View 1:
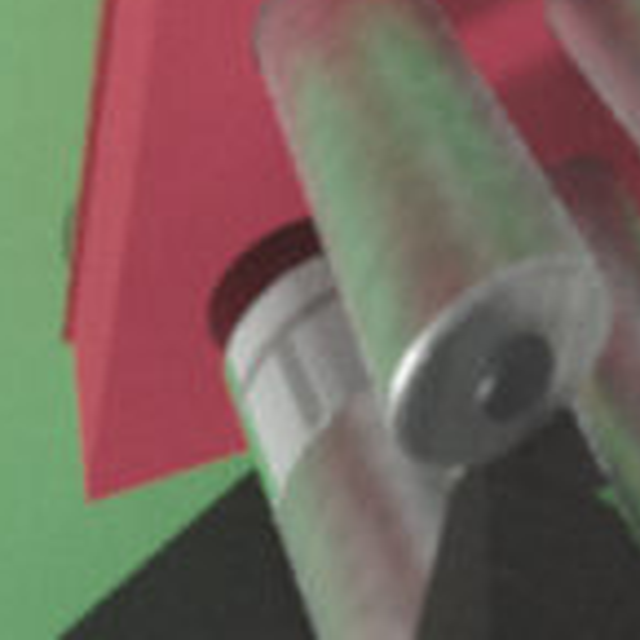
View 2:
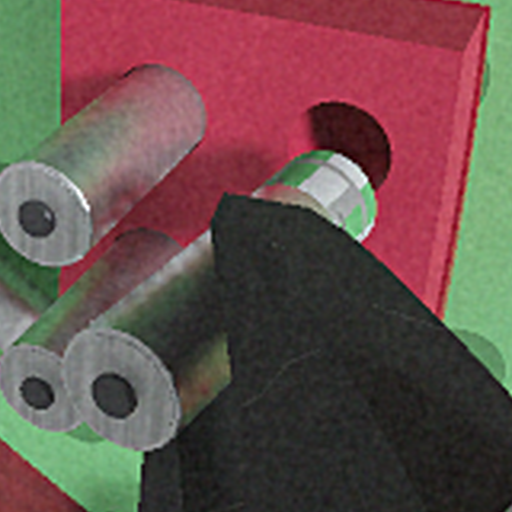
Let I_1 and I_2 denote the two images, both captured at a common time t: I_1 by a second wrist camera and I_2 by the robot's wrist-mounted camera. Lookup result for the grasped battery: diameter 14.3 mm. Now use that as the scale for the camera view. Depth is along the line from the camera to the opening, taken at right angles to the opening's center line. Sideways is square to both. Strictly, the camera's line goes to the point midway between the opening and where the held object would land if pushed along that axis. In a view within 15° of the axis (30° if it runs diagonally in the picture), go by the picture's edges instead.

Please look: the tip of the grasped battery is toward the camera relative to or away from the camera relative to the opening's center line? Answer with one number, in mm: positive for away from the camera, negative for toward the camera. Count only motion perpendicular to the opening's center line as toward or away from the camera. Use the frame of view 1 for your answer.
-3.8
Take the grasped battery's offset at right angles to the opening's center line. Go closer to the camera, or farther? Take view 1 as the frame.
Farther.
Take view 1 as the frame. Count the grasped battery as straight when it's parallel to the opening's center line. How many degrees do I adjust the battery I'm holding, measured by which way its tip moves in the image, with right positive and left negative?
5.6°
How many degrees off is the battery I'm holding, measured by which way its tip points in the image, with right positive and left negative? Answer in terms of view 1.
-5.6°
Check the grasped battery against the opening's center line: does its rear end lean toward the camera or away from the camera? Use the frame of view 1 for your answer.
Away
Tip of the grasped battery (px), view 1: x=311, y=320
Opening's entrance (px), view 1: x=293, y=287
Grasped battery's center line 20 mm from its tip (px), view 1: x=418, y=558
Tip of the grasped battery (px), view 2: x=327, y=199
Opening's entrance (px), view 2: x=339, y=152
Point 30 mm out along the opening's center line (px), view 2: x=263, y=258
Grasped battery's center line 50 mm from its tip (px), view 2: x=117, y=392
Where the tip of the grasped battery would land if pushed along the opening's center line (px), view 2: x=342, y=177
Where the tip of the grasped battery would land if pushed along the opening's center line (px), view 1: x=290, y=255
